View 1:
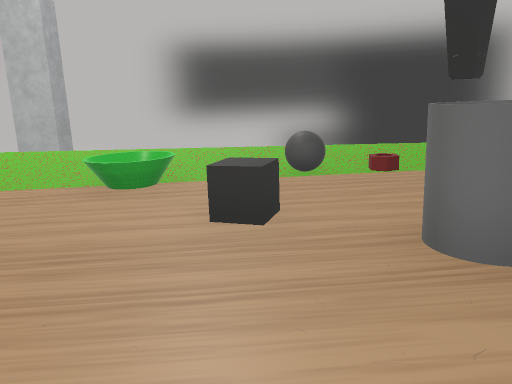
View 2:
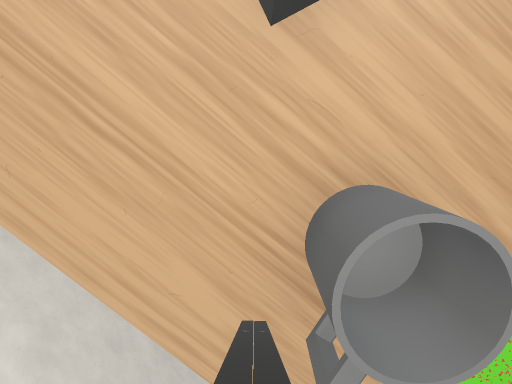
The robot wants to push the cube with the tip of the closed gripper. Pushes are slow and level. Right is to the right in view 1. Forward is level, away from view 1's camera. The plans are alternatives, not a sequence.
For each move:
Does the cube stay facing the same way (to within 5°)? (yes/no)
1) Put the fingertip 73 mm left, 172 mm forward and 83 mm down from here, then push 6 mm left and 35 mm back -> no
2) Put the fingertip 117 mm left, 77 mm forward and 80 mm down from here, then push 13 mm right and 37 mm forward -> yes
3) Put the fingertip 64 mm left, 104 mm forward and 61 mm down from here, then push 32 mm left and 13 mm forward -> no
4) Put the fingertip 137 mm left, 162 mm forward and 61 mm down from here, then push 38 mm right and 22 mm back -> no
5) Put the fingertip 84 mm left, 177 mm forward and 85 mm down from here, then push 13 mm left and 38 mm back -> yes
